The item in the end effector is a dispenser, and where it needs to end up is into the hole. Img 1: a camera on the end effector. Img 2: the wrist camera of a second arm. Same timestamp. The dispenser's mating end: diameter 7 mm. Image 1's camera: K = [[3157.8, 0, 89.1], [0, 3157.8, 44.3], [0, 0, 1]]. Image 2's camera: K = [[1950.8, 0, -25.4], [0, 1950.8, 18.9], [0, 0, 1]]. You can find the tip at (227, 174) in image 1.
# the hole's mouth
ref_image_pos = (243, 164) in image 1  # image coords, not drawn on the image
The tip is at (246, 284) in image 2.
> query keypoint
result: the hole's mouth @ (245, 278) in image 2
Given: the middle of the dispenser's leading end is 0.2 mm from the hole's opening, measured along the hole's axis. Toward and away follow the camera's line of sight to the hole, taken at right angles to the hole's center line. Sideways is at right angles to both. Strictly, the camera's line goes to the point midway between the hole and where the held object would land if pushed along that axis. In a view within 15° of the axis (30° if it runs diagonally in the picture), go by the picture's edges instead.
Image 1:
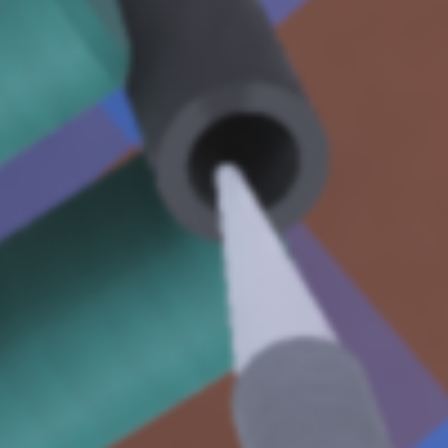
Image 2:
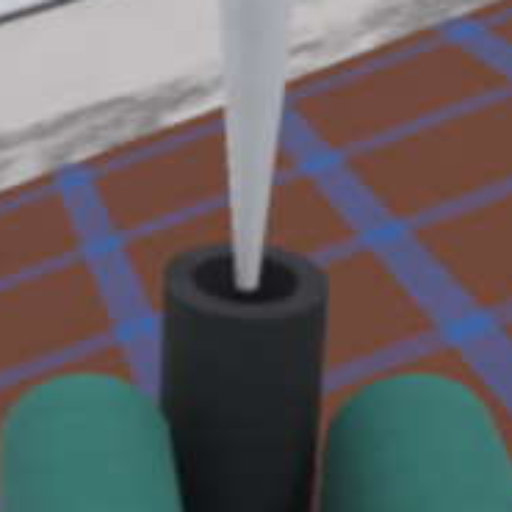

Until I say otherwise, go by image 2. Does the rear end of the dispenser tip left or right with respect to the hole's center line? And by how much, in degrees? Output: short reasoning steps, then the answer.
Tip at (246, 284)
20 mm back along its center line: (255, 24)
If it were straight, that would be at (260, 21)
The difference has a component of 4.6 px left
At about 14.9 px/mm, that's 4.6 / 14.9 = 0.3 mm
Its rear end leans asin(0.3 / 20) = 1° that way, so its tip points right
Answer: 1 degree left
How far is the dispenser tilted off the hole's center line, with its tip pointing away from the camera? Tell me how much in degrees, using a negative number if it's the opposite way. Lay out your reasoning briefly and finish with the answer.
If it were straight, the dispenser would be seen about 63° from end-on
It's seen about 61° from end-on
Its rear end leans 63 - 61 = 2° towards the camera, so its tip points away from the camera
Answer: 2
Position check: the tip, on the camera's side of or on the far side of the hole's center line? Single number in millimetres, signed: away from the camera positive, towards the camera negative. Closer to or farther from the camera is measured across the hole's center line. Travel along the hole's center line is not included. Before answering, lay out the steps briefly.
Image 2: tip at (246, 284), hole at (245, 278)
Image 1: tip at (227, 174), hole at (243, 164)
Let g be the gap along the axis, d the offset away from image 2's camera, and s the offset to the right in image 2
s ≈ 0.1 mm
In image 2 it looks -0.4 mm out along the axis: 0.89 g + 0.45 d = -0.4
In image 1 it looks -1.3 mm across the axis (right is positive): 1.0 d + 0.04 s = -1.3
Solving: g = 0.2 mm, d = -1.3 mm
Answer: -1.3
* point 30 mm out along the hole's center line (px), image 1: (330, 365)
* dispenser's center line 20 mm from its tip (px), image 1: (269, 303)
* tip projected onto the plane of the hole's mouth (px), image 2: (246, 286)
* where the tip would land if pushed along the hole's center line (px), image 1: (227, 173)
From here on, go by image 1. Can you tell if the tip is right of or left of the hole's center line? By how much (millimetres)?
1.3 mm left
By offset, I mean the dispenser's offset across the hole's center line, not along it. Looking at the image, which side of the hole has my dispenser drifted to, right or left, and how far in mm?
Left, 1.3 mm
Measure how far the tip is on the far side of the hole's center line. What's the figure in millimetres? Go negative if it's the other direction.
0.2
